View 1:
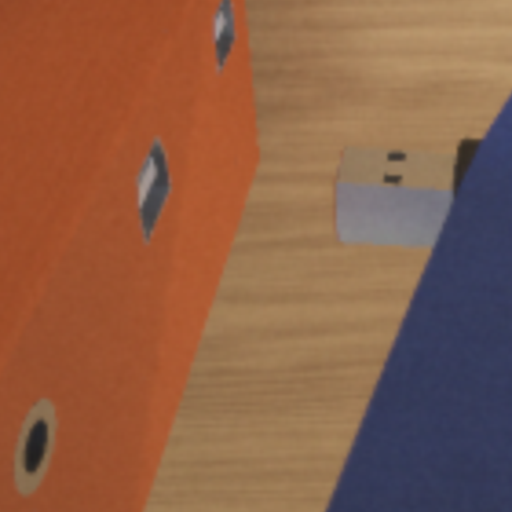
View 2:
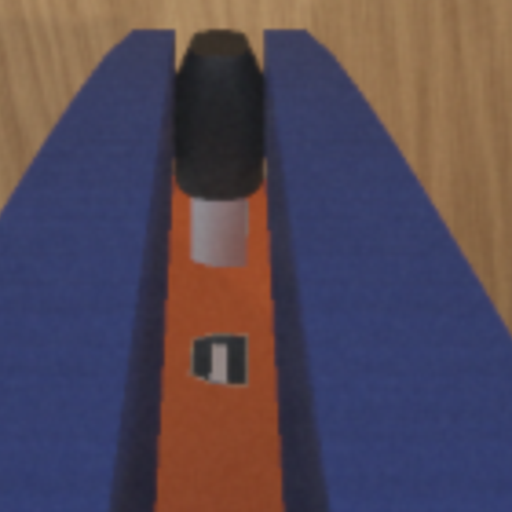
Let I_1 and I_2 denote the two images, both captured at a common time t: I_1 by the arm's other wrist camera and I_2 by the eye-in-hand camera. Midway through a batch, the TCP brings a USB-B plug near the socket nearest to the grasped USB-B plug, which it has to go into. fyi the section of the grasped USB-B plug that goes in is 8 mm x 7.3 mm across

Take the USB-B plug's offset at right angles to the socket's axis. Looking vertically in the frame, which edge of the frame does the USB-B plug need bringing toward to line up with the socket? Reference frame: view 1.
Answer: The bottom edge

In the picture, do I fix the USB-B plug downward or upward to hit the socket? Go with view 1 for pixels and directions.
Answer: Fix it downward in the picture.
